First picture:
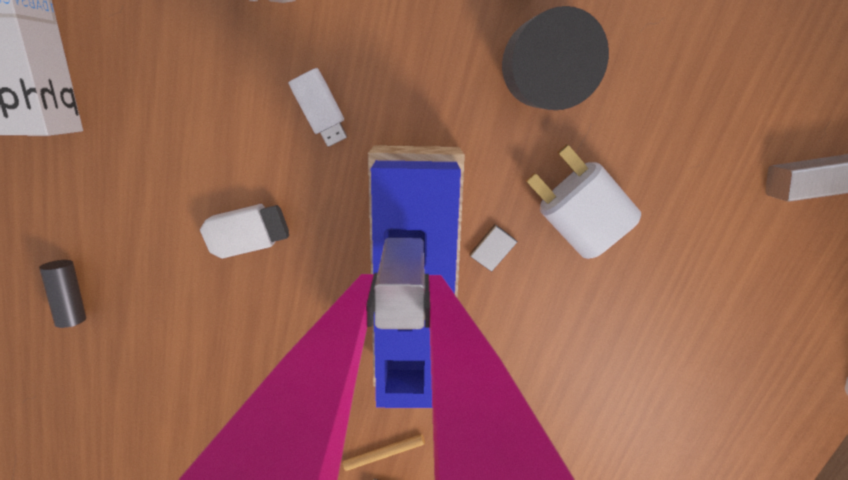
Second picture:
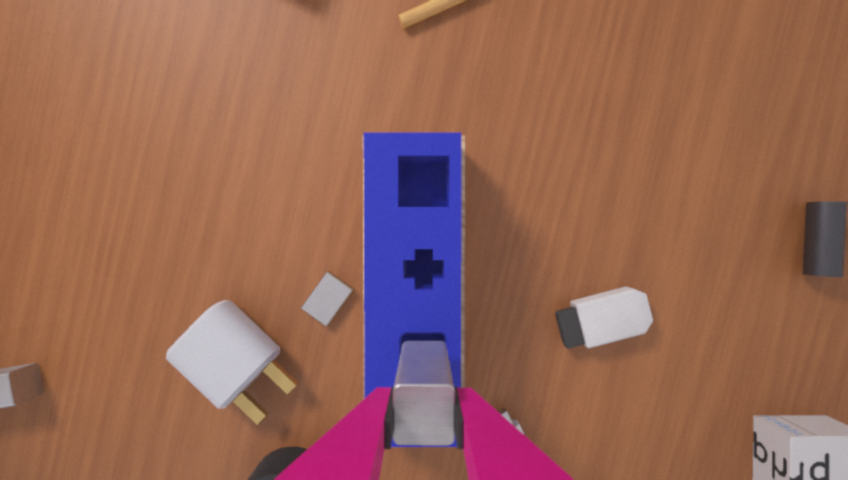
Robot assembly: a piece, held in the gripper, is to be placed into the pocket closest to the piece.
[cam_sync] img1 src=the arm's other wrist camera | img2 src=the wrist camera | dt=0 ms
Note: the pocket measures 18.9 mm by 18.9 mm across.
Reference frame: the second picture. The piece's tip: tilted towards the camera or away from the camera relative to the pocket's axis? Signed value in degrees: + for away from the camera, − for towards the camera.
0

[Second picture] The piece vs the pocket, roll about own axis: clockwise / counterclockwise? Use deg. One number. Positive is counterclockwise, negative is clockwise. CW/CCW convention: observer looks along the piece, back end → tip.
0

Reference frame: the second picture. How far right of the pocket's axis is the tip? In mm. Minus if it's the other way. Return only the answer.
0.3
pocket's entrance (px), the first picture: [405, 249]
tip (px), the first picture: [404, 255]
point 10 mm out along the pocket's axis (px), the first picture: [404, 256]
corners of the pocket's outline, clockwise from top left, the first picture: [385, 230], [425, 230], [424, 267], [385, 266]
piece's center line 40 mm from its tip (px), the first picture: [400, 295]
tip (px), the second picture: [424, 362]
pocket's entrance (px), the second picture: [423, 356]
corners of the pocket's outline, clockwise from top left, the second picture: [401, 334], [446, 334], [446, 378], [401, 378]
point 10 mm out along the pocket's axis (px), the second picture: [423, 363]
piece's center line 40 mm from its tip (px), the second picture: [423, 402]
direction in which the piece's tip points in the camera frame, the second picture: [0.00, -0.02, 1.00]
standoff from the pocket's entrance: 8.9 mm
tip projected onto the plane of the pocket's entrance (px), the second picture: [424, 356]
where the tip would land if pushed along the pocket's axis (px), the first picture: [404, 249]

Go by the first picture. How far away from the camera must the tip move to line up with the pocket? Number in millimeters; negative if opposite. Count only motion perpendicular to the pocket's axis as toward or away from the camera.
0.0
